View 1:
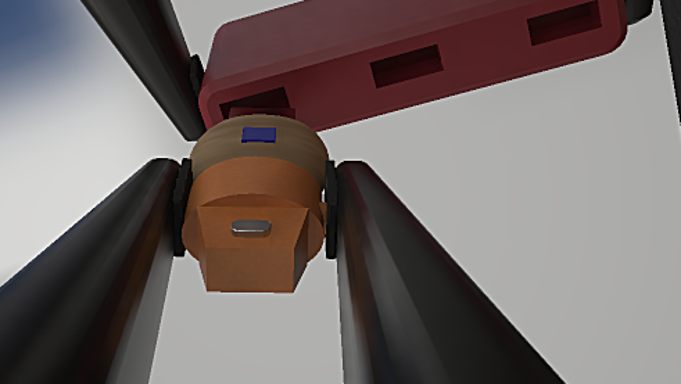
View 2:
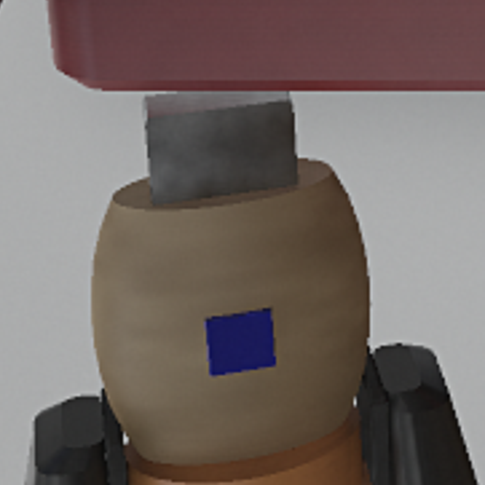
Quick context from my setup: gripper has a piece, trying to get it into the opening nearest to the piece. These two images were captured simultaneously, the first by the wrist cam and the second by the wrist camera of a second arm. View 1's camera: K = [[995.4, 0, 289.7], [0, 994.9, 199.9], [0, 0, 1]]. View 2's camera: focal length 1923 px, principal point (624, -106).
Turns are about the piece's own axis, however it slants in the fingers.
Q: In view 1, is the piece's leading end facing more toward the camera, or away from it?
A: Away

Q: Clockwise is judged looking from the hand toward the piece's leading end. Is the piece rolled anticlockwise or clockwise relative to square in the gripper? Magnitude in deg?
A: 0°
